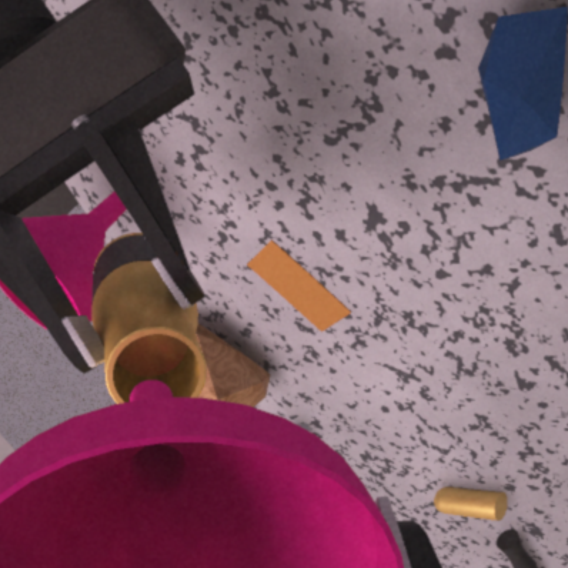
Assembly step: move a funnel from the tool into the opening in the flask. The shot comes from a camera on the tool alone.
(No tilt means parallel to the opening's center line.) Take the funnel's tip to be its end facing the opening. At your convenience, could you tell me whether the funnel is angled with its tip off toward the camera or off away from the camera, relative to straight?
Away
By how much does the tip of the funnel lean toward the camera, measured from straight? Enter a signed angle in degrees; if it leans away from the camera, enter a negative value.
-3°
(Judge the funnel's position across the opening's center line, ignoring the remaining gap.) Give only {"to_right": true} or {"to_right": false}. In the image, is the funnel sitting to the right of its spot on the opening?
{"to_right": false}
